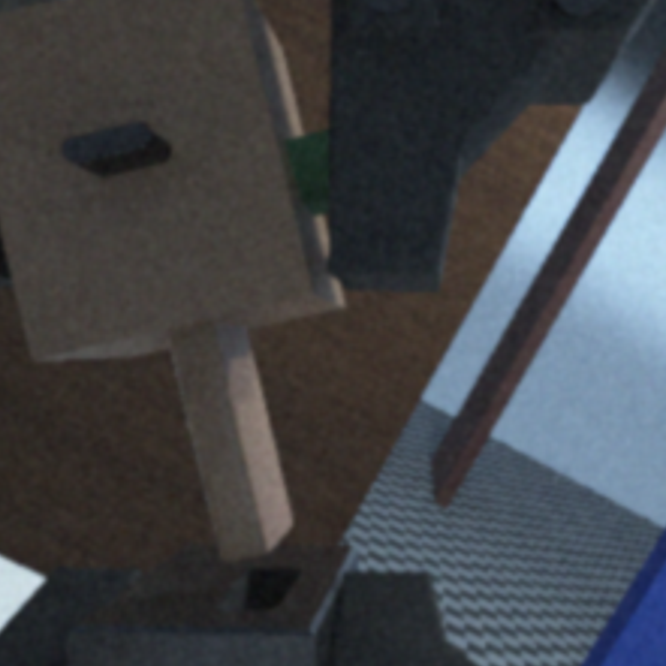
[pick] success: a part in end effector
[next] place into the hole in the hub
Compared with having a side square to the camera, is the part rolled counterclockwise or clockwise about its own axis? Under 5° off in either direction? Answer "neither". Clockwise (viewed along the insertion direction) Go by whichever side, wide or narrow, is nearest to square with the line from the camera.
clockwise
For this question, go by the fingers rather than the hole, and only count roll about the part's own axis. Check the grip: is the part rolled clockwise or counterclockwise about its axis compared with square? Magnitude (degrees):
0°
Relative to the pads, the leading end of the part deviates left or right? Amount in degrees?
right, 14°
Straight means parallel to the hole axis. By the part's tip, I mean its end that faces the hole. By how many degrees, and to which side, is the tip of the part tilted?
13° to the right
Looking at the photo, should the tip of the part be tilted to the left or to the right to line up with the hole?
To the left.
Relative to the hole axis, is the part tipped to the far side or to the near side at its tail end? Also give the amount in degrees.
far side, 2°
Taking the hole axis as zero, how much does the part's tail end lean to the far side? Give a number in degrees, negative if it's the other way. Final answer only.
2
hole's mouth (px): [261, 587]
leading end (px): [260, 542]
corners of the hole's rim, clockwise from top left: [250, 567], [305, 567], [275, 610], [209, 610]
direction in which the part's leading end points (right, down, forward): [0.23, 0.97, 0.05]
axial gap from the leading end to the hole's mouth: 4.8 mm
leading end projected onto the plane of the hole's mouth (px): [260, 592]
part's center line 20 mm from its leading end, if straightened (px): [260, 328]
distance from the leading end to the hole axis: 2.4 mm
